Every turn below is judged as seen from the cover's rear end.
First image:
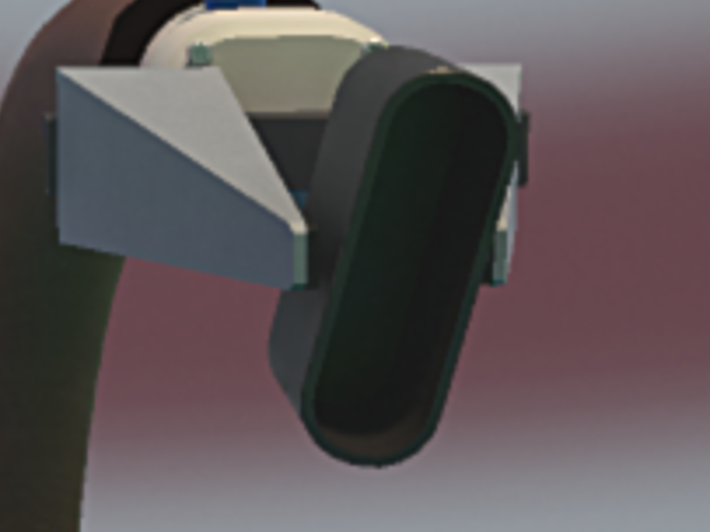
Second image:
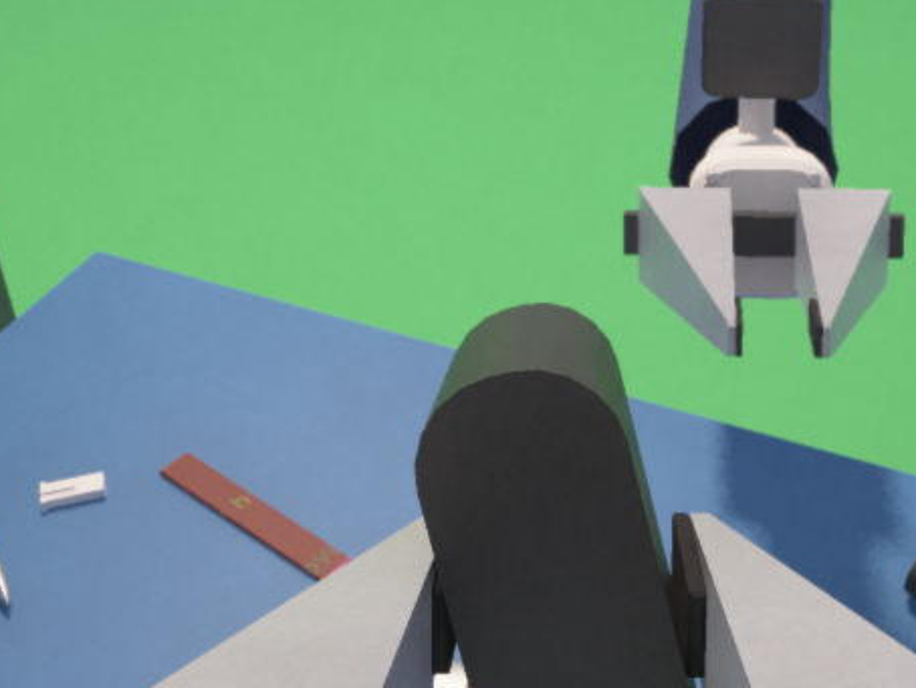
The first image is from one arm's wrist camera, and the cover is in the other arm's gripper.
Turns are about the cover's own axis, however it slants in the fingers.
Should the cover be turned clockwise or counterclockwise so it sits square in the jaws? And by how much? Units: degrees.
15° clockwise
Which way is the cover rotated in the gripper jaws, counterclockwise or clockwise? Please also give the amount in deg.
15° counterclockwise
